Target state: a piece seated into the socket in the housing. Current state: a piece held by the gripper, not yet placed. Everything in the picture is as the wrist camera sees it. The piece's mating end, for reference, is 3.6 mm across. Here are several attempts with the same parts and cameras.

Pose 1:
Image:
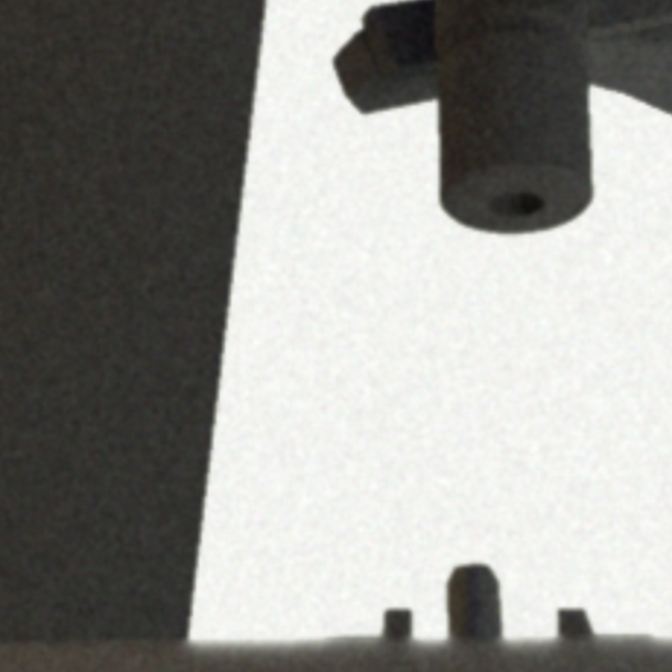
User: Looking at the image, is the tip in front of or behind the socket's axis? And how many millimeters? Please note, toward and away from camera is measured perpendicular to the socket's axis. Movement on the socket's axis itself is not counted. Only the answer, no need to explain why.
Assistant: In front, 0.2 mm
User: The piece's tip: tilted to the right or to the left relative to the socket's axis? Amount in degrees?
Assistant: Left, 2°
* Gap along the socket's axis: 25.4 mm

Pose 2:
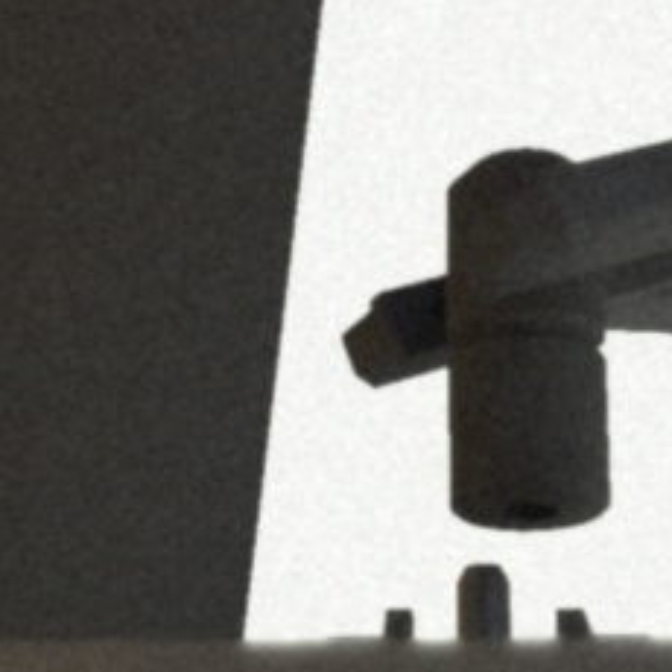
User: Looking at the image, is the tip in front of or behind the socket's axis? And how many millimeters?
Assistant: Behind, 0.9 mm
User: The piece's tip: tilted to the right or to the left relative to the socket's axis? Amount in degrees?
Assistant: 0°
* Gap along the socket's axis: 3.3 mm

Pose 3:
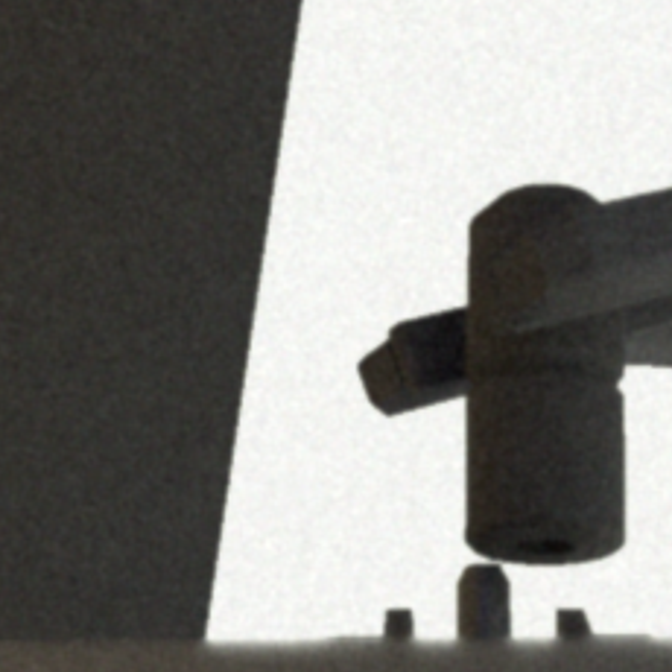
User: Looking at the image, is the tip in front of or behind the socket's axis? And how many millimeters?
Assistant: Behind, 0.3 mm
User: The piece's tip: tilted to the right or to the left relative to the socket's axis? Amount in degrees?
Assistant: Left, 1°
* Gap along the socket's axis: 1.2 mm

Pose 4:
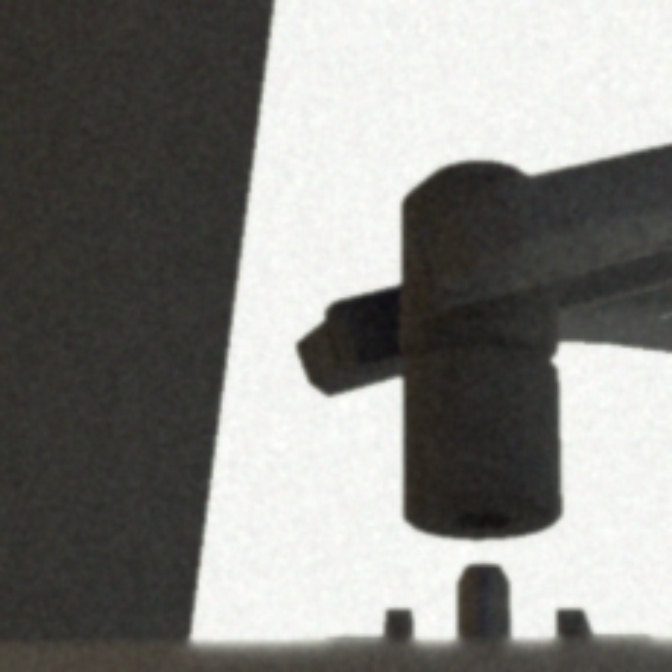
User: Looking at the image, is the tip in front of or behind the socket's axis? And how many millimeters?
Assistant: 0.0 mm
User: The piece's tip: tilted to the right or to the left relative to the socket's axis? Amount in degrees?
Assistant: 0°
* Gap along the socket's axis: 3.1 mm

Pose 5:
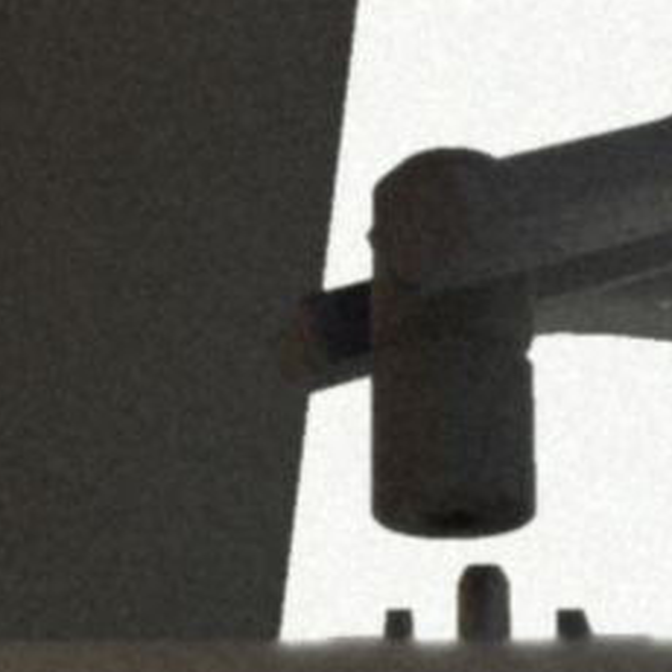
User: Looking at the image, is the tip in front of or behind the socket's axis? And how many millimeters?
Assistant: Behind, 4.1 mm
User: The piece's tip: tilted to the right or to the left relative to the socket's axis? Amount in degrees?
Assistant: 0°
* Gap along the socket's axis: 2.0 mm
